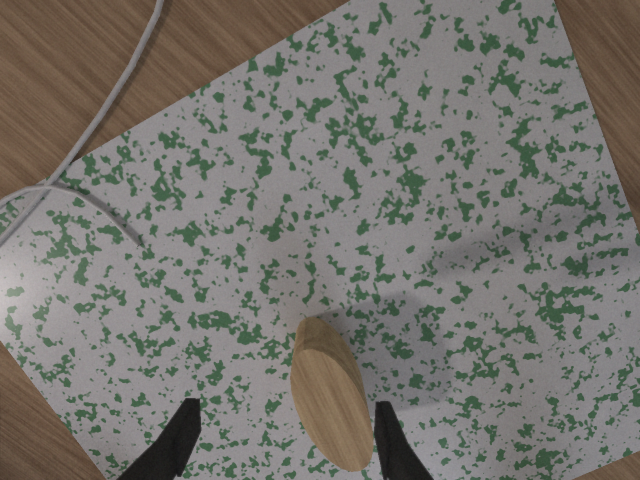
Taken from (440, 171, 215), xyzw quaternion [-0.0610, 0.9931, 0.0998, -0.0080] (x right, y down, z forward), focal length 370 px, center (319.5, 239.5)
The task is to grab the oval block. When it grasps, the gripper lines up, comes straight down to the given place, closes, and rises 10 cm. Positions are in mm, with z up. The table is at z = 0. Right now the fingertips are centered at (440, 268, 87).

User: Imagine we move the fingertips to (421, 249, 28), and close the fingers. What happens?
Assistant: The fingers miss it, and close on air.
